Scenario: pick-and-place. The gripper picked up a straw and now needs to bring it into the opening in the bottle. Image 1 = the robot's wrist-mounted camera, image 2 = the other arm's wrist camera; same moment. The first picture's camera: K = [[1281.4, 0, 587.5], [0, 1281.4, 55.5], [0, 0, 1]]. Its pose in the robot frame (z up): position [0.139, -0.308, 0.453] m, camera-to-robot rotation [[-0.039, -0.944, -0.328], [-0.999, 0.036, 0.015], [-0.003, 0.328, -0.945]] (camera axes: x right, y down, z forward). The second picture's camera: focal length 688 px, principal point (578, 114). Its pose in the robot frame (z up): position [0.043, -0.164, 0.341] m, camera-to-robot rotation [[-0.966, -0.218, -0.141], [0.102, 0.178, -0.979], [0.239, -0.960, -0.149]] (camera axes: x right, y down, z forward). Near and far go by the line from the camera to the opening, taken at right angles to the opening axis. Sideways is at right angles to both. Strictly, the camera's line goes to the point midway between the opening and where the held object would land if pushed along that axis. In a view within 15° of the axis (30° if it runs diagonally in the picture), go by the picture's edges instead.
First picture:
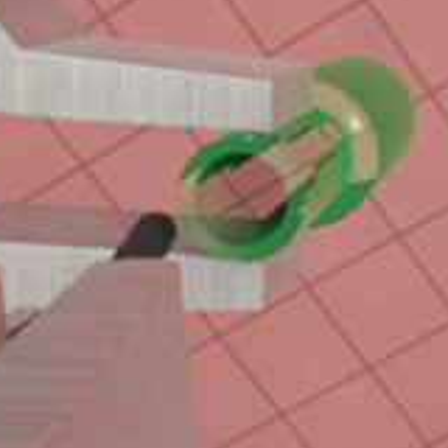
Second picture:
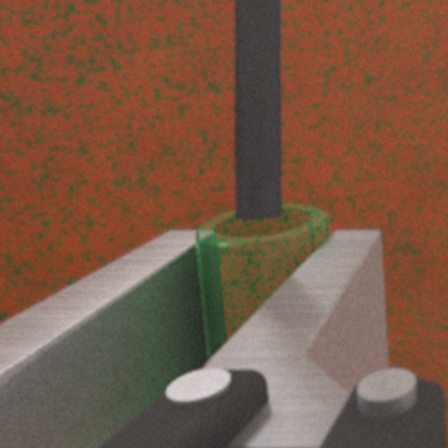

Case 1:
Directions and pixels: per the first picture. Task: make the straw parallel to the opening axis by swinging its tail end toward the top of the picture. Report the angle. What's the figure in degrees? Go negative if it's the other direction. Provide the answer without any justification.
0
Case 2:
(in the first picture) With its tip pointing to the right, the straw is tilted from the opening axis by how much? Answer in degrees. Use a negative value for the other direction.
-11
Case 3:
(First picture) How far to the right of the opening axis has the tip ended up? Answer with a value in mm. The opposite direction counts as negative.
-9.7
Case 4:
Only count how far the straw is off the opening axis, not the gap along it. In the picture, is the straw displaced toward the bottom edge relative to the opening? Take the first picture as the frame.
Yes
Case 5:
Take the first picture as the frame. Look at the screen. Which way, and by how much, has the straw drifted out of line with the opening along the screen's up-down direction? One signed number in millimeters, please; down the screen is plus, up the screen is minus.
+3.3 mm
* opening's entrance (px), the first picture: (240, 199)
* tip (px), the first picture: (155, 231)
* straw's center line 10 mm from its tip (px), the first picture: (143, 250)
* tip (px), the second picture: (258, 217)
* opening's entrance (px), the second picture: (263, 221)
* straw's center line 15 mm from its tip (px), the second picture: (258, 96)
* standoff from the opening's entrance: 3.9 mm
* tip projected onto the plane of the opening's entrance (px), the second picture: (261, 246)
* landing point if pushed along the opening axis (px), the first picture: (166, 224)
